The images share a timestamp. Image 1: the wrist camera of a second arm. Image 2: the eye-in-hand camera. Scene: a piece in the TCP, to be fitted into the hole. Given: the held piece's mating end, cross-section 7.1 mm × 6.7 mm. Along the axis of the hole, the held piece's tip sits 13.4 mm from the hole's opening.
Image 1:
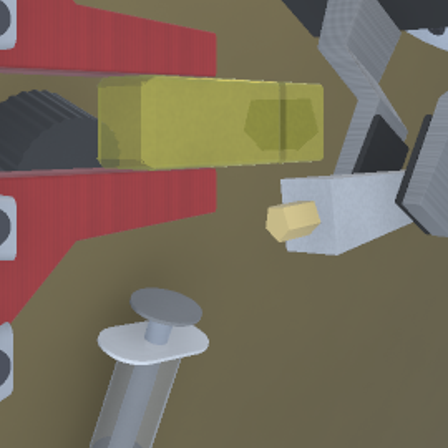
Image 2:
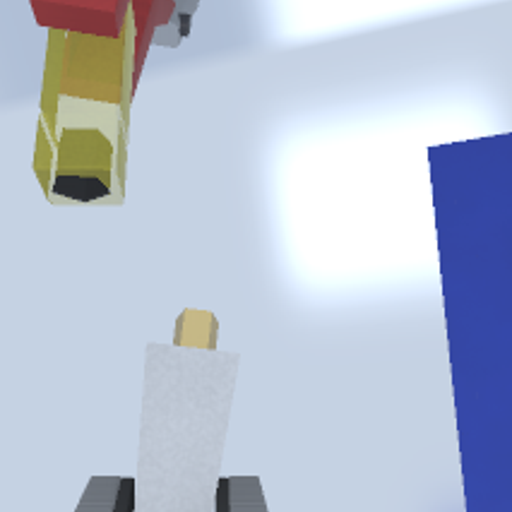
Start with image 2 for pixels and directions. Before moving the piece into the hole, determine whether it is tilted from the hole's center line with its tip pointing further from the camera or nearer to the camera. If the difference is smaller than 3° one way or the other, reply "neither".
further
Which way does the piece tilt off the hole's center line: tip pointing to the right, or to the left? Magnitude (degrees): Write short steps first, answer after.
Tip at (198, 316)
30 mm back along its center line: (174, 504)
If it were straight, that would be at (193, 507)
The difference has a component of 19.8 px to the left
At about 6.72 px/mm, that's 19.8 / 6.72 = 2.9 mm
Its back end leans asin(2.9 / 30) = 6° that way, so its tip points to the right
So: 6° right
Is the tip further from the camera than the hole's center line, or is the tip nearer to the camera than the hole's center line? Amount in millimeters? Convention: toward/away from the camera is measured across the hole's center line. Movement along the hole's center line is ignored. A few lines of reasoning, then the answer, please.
Image 2: tip at (198, 316), hole at (80, 188)
Image 1: tip at (276, 223), hole at (297, 122)
Let g be the gap along the axis, d the offset away from image 2's camera, and s the offset to the right in image 2
s ≈ 19.3 mm
In image 2 it looks 18.8 mm out along the axis: 0.89 g + 0.45 d - 0.04 s = 18.8
In image 1 it looks 19.1 mm across the axis (down is positive): 0.99 d + 0.11 s = 19.1
Solving: g = 13.3 mm, d = 17.1 mm
So: 17.1 mm further
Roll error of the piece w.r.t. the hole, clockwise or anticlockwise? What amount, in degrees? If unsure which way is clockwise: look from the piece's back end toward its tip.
3° clockwise
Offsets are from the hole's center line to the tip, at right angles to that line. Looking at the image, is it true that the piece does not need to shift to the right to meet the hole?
Yes
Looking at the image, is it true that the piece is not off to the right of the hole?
No
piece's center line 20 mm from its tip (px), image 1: (349, 206)
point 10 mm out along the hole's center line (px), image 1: (336, 122)
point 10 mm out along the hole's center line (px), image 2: (74, 250)
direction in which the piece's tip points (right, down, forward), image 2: [0.11, -0.89, 0.44]
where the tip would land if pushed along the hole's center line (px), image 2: (199, 241)
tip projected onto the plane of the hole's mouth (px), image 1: (224, 230)
